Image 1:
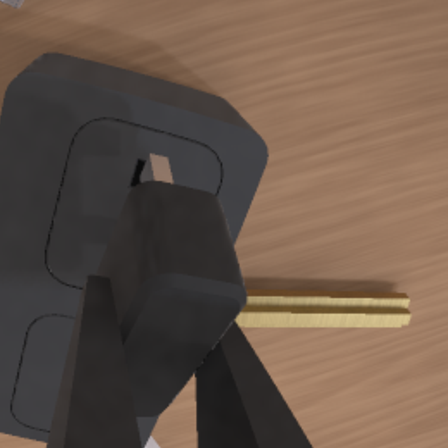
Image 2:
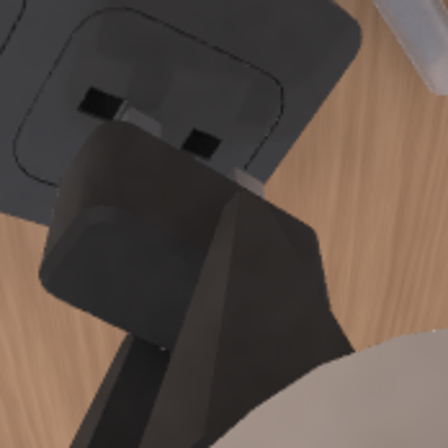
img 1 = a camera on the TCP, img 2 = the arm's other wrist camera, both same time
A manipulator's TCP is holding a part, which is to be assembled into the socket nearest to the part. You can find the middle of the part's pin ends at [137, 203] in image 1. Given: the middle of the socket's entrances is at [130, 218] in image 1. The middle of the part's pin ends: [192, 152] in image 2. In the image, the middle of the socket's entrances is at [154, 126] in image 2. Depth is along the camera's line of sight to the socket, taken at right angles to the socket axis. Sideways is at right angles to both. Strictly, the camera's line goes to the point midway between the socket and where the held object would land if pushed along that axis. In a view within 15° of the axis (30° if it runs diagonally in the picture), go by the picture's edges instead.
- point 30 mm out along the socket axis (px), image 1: [134, 281]
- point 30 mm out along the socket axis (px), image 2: [208, 226]
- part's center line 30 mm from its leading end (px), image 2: [192, 258]
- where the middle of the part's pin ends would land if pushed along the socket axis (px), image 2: [182, 135]
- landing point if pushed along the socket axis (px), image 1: [136, 194]
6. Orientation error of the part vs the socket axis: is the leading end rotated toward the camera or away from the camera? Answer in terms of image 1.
toward
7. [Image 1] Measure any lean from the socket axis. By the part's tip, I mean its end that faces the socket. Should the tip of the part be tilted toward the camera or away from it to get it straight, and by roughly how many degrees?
Away from the camera, 18°
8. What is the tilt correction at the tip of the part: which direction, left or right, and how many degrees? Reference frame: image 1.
Right, 2°
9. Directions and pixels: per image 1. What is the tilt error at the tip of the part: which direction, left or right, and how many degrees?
Left, 2°
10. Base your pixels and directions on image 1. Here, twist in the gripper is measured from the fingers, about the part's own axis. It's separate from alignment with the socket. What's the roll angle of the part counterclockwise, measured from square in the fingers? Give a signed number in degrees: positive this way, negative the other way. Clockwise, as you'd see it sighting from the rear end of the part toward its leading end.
0
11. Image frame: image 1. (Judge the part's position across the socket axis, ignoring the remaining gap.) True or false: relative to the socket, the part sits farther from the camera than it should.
False
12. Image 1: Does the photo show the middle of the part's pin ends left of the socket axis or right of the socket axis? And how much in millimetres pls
right, 2 mm
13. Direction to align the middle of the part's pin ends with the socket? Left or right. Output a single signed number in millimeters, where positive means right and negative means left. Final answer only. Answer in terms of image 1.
-2
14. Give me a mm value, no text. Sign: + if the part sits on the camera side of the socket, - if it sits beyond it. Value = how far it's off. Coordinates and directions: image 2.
-5
